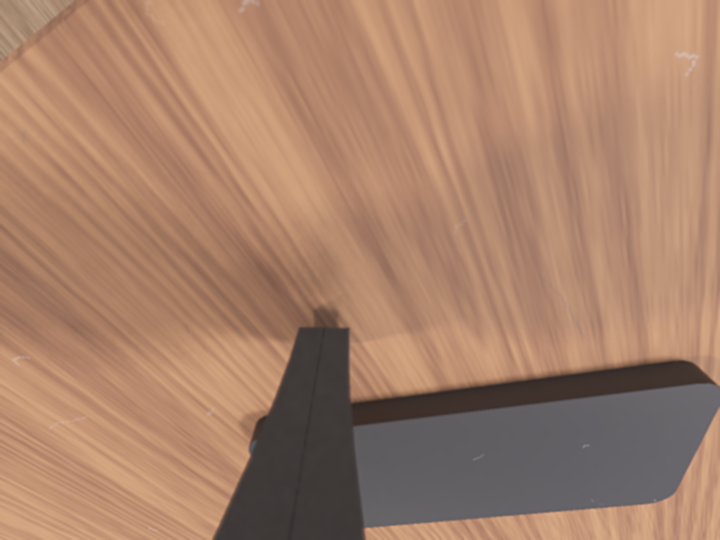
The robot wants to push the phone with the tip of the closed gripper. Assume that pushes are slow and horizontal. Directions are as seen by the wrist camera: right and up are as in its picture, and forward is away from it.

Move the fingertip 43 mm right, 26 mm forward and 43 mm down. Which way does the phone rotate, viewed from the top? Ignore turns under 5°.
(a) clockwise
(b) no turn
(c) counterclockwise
b

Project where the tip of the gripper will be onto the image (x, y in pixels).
(452, 445)

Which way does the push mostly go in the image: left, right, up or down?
right

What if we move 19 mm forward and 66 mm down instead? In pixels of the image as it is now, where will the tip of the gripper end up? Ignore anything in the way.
(331, 523)

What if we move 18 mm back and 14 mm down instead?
(319, 417)

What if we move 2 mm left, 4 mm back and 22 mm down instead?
(318, 425)
